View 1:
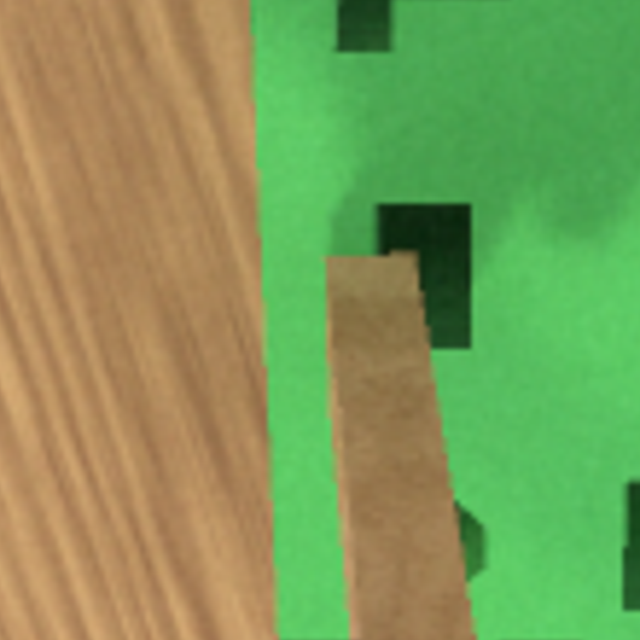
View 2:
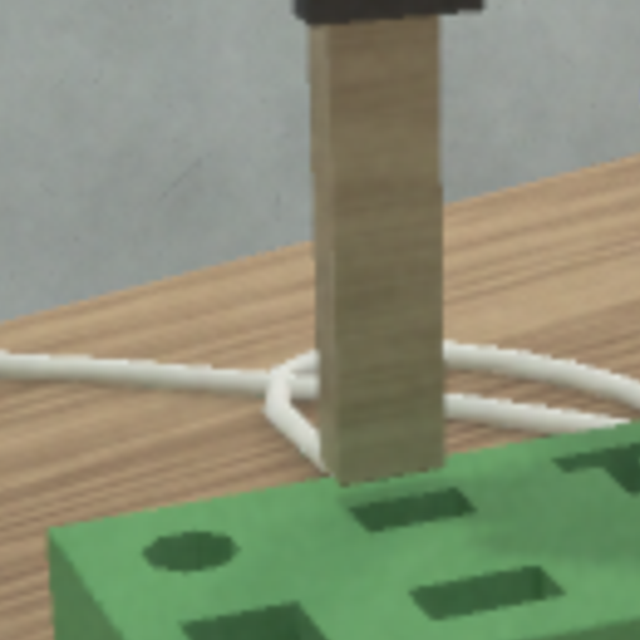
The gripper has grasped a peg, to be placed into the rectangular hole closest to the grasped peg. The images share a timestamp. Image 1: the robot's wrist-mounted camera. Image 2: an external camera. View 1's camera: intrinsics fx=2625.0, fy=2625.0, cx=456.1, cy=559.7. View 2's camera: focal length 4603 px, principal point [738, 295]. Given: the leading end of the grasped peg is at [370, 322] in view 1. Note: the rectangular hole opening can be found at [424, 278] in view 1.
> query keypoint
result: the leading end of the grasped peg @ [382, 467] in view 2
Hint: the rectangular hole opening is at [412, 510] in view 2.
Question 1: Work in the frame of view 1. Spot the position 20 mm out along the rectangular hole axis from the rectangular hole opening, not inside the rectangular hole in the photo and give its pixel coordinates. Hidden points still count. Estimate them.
[424, 396]
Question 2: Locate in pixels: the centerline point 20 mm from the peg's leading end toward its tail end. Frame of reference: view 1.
[385, 446]
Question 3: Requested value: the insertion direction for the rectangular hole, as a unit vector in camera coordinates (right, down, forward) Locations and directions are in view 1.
[-0.01, -0.55, 0.83]
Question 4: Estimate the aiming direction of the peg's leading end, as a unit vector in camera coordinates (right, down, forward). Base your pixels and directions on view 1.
[-0.09, -0.55, 0.83]
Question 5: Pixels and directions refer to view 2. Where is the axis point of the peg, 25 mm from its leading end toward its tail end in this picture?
[378, 277]
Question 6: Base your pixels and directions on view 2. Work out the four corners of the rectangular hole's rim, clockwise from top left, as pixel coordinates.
[346, 507], [456, 487], [479, 512], [368, 533]
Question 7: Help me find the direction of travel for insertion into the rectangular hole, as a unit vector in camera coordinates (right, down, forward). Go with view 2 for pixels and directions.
[0.01, 0.93, 0.37]
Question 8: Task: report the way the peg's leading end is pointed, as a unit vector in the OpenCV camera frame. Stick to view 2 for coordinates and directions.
[-0.02, 0.90, 0.43]
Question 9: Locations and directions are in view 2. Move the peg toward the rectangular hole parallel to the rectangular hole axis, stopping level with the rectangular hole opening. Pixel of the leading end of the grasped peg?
[384, 498]
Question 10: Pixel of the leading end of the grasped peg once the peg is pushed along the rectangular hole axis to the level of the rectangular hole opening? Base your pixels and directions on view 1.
[371, 299]
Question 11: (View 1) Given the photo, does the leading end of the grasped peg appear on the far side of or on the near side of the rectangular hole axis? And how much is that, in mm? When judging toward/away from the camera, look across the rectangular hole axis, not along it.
2.1 mm to the far side
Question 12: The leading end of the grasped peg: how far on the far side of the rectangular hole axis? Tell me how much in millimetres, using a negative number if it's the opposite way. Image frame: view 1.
2.1
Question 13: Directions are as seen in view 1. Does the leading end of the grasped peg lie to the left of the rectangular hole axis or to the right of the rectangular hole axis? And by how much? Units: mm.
4.5 mm left
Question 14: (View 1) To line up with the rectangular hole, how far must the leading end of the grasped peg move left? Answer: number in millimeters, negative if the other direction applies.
-4.5
